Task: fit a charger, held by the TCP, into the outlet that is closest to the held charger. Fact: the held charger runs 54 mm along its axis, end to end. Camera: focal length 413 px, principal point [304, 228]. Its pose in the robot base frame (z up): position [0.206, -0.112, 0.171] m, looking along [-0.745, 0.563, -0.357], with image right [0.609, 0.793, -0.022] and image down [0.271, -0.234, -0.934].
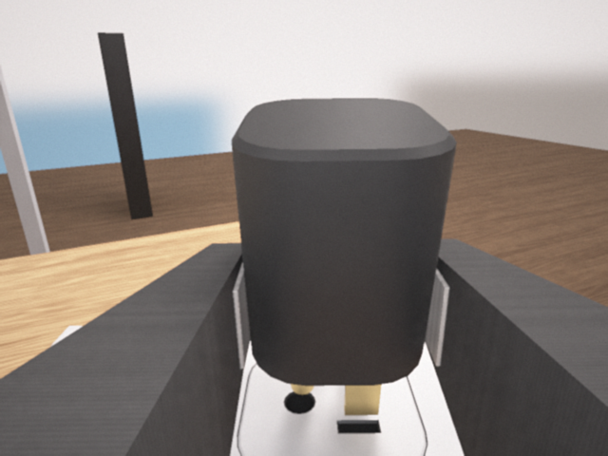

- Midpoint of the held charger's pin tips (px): [331, 386]
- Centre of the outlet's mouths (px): [329, 401]
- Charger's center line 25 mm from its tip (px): [334, 284]
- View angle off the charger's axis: 41°
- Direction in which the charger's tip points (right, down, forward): [0.01, 0.89, 0.46]
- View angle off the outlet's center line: 46°
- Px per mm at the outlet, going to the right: 5.0
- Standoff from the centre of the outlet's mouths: 2.1 mm
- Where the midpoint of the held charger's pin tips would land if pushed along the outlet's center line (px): [331, 394]
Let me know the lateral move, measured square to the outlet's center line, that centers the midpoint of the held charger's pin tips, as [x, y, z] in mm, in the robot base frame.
[1.0, -1.6, 0.0]
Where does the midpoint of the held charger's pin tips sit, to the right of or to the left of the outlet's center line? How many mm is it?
0.5 mm right
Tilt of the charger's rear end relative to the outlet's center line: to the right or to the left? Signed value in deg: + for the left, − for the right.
-1
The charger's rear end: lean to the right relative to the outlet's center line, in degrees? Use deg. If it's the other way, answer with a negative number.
1
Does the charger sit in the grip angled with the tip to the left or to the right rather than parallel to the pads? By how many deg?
0°
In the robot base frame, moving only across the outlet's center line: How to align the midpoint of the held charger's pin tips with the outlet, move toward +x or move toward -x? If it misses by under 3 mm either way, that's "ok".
ok
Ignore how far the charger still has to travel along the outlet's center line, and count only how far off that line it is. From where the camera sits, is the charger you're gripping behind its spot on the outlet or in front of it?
Behind
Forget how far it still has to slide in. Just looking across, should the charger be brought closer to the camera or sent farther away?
closer
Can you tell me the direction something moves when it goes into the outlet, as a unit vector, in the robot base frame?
[0.00, 0.00, -1.00]
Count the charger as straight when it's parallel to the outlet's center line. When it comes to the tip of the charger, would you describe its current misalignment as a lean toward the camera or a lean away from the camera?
Away
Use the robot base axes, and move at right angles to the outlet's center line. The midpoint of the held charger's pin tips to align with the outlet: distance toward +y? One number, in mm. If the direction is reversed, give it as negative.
-1.6
